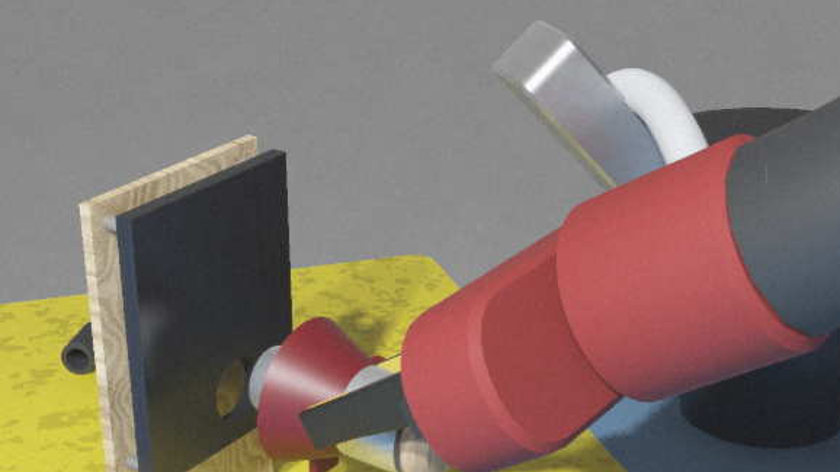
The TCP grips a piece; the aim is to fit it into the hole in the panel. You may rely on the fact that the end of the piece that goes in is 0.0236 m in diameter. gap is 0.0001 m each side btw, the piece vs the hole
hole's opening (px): (237,389)
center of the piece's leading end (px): (268,377)
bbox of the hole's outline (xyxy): [216, 357, 258, 421]
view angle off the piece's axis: 58 degrees
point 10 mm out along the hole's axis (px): (259,396)
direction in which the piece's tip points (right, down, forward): [-0.85, -0.30, 0.43]
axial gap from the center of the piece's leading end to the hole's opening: 22.5 mm
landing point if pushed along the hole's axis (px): (217,362)
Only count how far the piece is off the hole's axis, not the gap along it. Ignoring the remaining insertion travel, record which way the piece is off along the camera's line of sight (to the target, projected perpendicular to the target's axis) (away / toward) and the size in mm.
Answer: Toward, 16.3 mm
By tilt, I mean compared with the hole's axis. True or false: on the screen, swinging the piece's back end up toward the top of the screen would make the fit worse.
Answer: False
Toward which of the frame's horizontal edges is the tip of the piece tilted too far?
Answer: Toward the top edge
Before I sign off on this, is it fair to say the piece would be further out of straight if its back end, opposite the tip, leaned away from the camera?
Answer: Yes
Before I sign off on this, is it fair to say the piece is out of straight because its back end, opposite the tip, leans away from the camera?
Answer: Yes
